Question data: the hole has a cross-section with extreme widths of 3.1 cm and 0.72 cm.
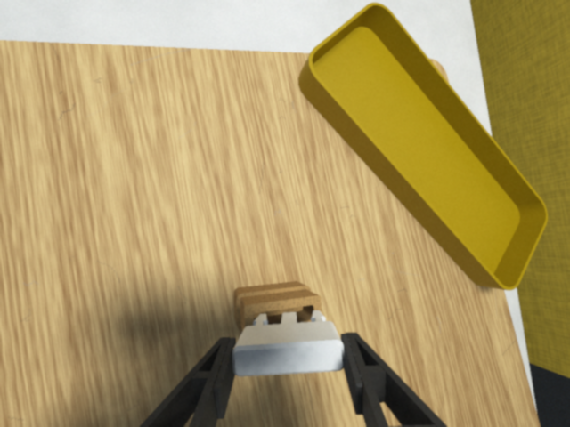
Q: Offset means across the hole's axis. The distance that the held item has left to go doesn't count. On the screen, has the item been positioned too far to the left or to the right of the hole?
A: It has been positioned too far to the left.
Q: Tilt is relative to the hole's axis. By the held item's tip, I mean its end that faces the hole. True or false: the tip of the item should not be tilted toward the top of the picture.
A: True
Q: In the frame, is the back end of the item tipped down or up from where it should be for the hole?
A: down
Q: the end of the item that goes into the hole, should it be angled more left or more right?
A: left
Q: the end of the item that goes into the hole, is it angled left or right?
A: right
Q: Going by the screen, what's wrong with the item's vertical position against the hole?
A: It's high
